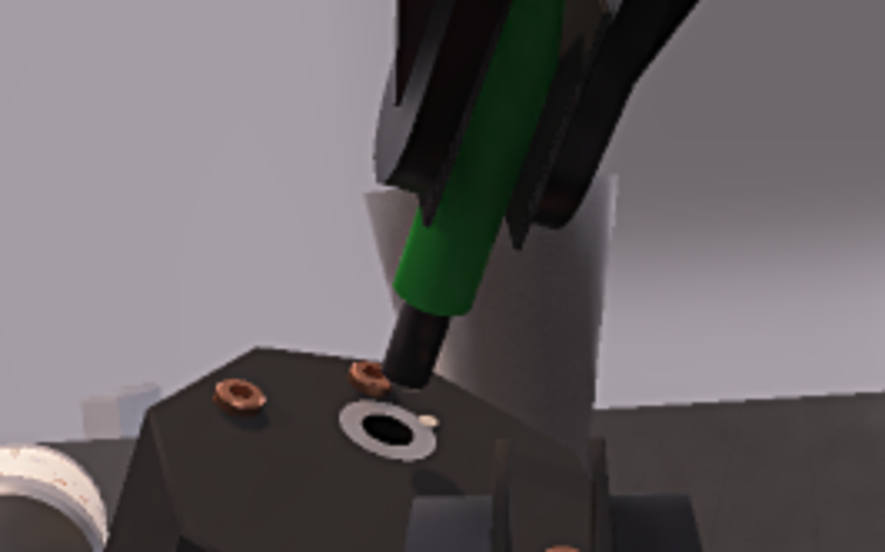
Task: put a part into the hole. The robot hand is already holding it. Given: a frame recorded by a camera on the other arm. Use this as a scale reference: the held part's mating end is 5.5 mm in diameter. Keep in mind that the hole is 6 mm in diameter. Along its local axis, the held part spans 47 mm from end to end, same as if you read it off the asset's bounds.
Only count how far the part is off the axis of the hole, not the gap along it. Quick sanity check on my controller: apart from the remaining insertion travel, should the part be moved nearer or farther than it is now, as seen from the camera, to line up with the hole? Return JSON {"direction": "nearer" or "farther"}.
{"direction": "nearer"}

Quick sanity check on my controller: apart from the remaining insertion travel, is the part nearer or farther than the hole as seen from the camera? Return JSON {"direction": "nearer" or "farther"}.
{"direction": "farther"}
